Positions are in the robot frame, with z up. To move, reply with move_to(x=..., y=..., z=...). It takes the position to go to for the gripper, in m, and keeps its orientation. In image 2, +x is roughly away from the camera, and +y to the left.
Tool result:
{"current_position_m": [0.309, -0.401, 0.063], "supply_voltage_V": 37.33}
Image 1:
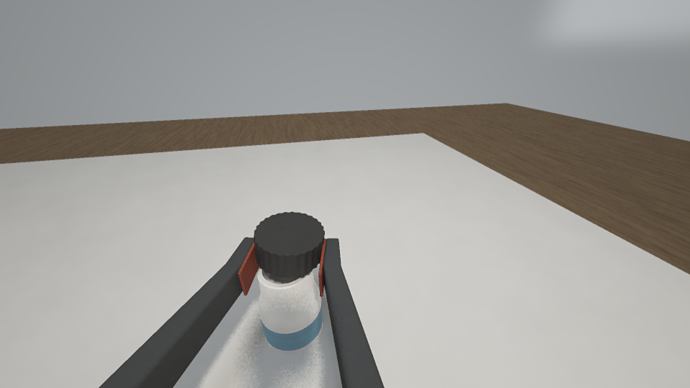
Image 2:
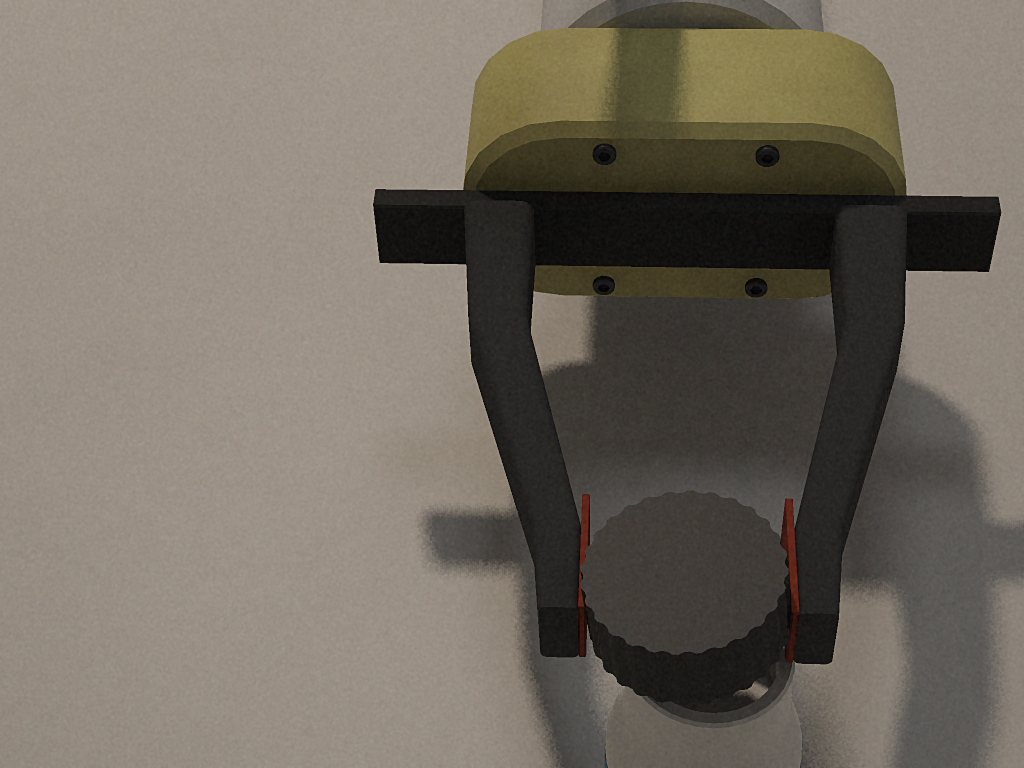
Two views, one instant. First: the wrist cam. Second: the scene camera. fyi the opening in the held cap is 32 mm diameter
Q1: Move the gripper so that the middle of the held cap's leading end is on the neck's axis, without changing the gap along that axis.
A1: move_to(x=0.309, y=-0.405, z=0.063)

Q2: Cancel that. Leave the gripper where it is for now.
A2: move_to(x=0.309, y=-0.401, z=0.063)
